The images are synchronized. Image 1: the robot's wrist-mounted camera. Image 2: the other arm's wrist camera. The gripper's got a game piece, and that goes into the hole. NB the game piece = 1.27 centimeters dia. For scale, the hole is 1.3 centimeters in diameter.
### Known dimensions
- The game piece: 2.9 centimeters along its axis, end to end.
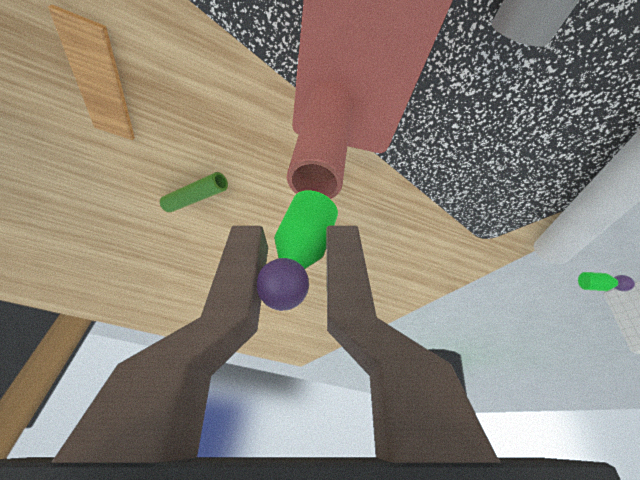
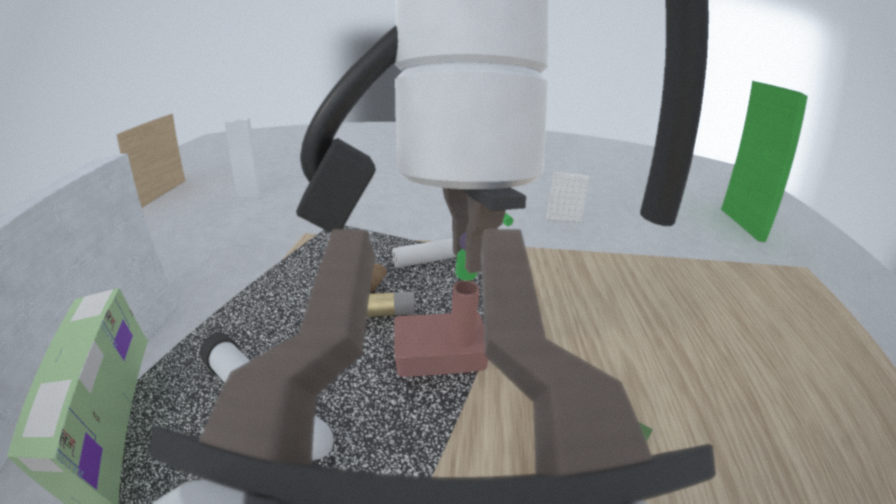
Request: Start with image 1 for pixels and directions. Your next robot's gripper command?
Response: Swing the game piece's rear end 9° right, pivoting on its leading end. Shift the game piece 1.7 mm left. Then slide it straight in.

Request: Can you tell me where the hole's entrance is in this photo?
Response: (314, 182)

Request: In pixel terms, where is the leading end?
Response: (315, 207)

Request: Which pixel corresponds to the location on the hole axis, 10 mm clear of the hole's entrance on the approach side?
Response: (308, 208)

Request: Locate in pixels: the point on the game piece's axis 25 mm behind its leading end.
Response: (281, 289)

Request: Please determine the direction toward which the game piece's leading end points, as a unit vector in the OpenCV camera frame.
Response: [0.28, -0.78, 0.56]

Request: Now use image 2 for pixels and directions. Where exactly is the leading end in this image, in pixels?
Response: (466, 273)

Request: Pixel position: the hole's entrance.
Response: (466, 287)

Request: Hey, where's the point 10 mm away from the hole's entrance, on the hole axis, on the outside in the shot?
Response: (466, 273)

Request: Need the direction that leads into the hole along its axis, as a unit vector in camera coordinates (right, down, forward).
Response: [-0.04, 0.86, 0.51]

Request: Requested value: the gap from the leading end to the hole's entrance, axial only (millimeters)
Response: 9.2 mm

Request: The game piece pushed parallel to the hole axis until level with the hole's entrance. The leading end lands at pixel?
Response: (465, 286)

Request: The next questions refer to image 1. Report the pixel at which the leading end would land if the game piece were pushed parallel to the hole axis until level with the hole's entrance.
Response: (320, 183)
